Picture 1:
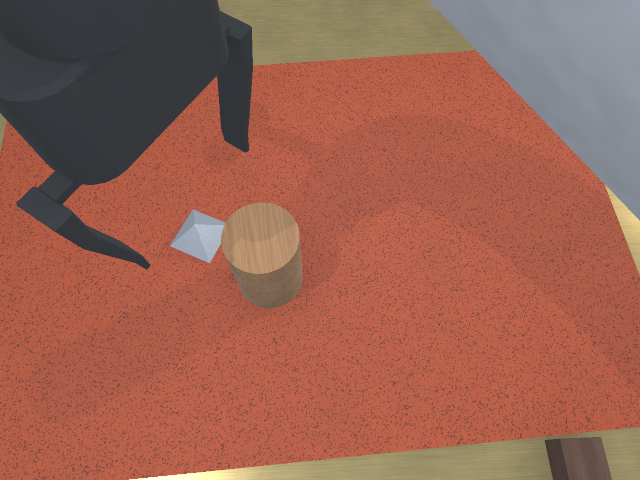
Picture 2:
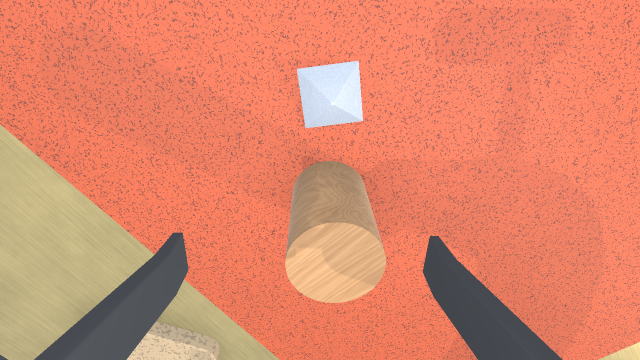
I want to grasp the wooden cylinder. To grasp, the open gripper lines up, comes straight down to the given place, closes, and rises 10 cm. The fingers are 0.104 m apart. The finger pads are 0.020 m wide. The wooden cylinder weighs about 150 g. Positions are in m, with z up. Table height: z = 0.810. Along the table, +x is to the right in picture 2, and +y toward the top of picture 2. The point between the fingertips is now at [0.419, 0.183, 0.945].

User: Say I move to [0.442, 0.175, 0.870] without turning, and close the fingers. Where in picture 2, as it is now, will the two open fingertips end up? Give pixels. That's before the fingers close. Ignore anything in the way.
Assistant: [262, 188] and [425, 191]

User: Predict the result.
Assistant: A finger catches its edge, and pushes it aside.

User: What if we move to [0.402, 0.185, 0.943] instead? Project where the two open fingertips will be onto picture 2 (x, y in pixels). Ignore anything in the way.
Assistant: [145, 247] and [386, 250]

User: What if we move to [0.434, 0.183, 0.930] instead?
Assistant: [228, 232] and [448, 235]

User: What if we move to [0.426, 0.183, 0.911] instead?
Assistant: [221, 211] and [421, 214]

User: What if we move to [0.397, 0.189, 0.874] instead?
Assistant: [185, 171] and [357, 174]

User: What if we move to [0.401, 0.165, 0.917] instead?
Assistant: [173, 247] and [373, 249]

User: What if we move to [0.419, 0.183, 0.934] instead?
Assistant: [193, 238] and [419, 241]

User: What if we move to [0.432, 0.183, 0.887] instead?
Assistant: [241, 190] and [419, 193]
